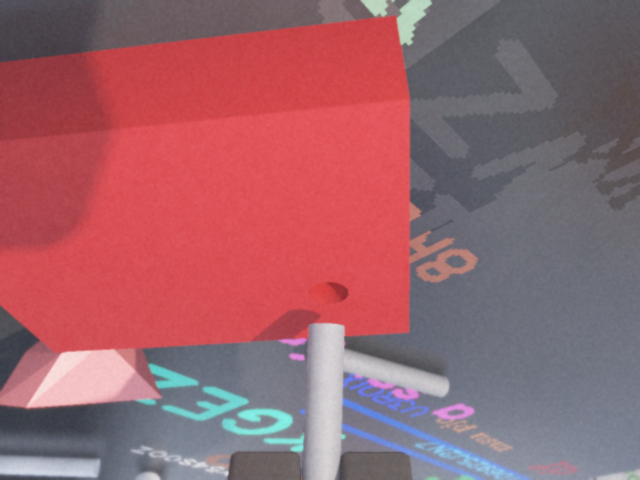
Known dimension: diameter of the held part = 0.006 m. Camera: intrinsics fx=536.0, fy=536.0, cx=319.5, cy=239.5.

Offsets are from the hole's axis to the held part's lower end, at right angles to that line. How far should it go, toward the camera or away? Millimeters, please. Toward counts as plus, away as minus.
+2.7 mm
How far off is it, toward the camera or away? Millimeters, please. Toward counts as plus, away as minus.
-2.7 mm
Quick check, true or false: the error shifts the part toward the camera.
False
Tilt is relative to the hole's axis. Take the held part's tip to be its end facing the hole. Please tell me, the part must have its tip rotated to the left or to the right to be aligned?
To the left.
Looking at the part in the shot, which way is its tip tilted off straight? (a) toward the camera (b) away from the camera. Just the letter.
a
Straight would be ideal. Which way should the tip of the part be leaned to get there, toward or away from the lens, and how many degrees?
Away from the lens, 21°
